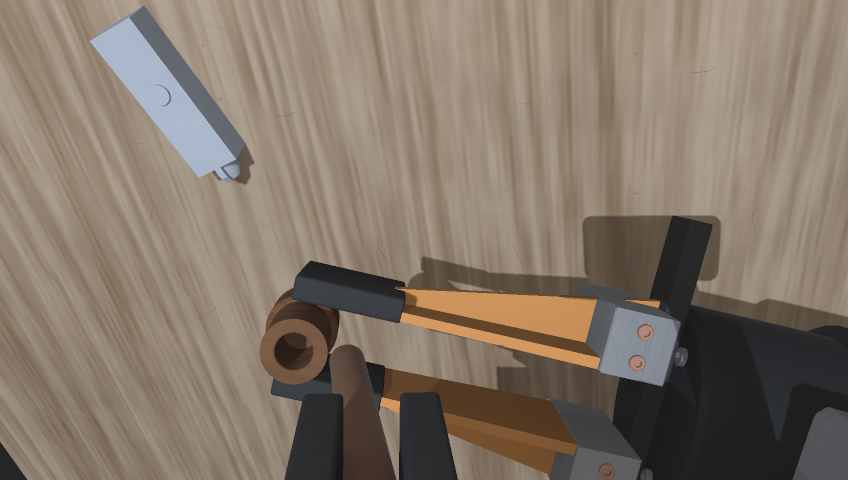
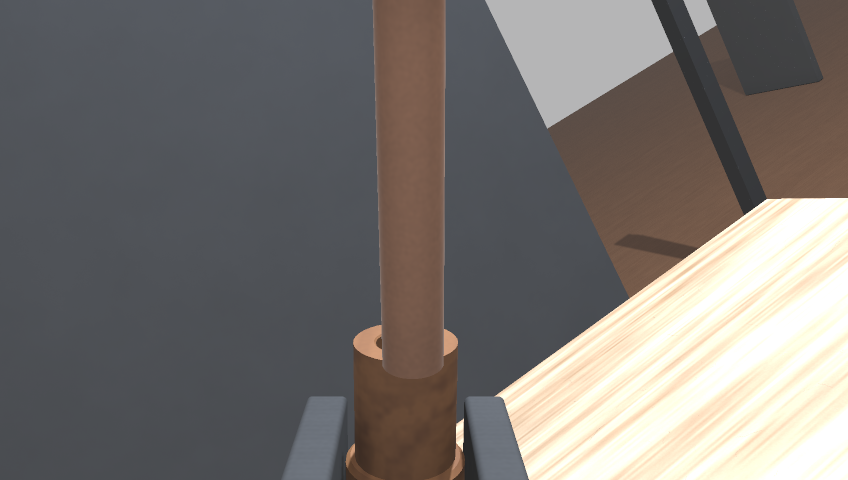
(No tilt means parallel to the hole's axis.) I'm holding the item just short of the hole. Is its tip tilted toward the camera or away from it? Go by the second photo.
Away from the camera.
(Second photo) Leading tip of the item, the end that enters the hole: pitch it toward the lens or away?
Toward the lens
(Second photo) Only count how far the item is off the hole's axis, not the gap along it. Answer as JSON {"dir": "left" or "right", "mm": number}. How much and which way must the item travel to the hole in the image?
{"dir": "left", "mm": 1.1}
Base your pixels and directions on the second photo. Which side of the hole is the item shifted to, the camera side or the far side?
The camera side, 12.7 mm.
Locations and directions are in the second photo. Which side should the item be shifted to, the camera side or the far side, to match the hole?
The far side, 12.7 mm.
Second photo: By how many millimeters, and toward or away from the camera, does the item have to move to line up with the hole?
12.7 mm away from the camera.
